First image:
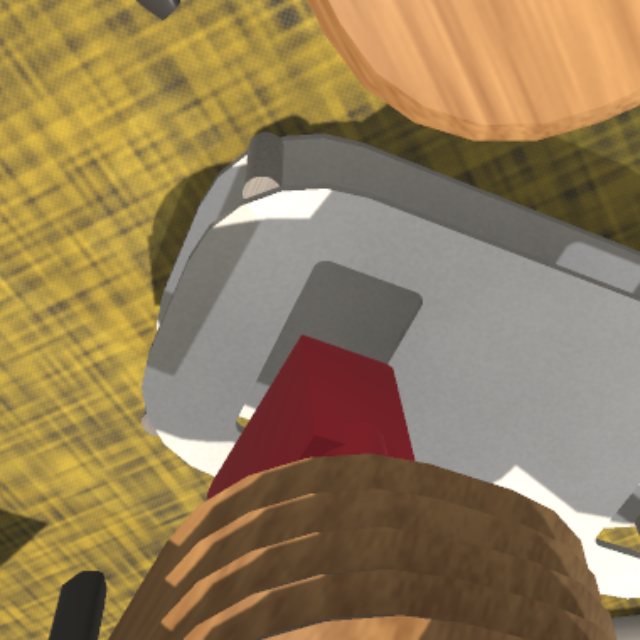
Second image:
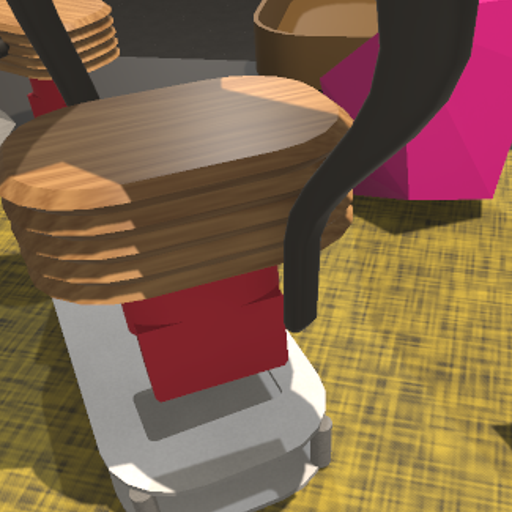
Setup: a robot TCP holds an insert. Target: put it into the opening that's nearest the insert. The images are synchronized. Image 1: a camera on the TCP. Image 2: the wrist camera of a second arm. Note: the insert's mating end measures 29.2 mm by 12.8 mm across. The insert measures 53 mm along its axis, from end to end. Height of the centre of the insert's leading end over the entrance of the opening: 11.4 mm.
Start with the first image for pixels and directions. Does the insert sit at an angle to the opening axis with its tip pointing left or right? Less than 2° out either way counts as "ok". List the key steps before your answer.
Tip at (296, 425)
30 mm back along its center line: (315, 625)
If it were straight, that would be at (292, 620)
The difference has a component of 23.0 px right
At about 9.59 px/mm, that's 23.0 / 9.59 = 2.4 mm
Its rear end leans asin(2.4 / 30) = 5° that way, so its tip points left
Answer: Left
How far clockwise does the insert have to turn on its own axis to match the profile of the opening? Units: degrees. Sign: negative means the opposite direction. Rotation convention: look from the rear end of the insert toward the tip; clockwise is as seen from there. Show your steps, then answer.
Across its tip, its midline runs from (254, 412) to (336, 438)
Matched to the opening, that would run from (252, 414) to (338, 436)
So it's rolled about 4° clockwise
Answer: -4
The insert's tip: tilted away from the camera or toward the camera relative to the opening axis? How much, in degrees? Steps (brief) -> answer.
If it were straight, the insert would be seen about 41° from end-on
It's seen about 44° from end-on
Its rear end leans 44 - 41 = 3° away from the camera, so its tip points toward the camera
Answer: Toward, 3°
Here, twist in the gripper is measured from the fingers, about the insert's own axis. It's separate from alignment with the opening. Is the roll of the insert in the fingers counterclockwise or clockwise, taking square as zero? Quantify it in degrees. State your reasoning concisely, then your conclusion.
Across its tip, its midline runs from (254, 412) to (336, 438)
Square in the fingers, that would run from (249, 428) to (342, 422)
So it's rolled about 28° clockwise
Answer: Clockwise, 28°
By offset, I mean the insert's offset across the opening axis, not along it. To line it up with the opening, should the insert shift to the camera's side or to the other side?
the camera's side
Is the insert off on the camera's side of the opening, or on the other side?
the other side
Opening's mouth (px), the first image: (325, 366)
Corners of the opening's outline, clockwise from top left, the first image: (318, 256), (427, 296), (331, 461), (231, 430)
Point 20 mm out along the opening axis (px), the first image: (327, 467)
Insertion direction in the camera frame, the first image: [-0.01, -0.50, 0.86]
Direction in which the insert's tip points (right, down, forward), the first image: [-0.09, -0.53, 0.84]
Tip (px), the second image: (216, 366)
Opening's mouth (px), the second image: (207, 394)
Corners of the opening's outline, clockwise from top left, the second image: (130, 394), (258, 351), (284, 394), (149, 443)
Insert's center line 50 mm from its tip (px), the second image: (174, 139)
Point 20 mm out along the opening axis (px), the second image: (195, 331)
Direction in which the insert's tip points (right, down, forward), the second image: [0.07, 0.76, 0.65]
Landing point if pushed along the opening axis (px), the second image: (222, 400)
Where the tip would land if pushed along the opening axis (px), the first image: (297, 371)
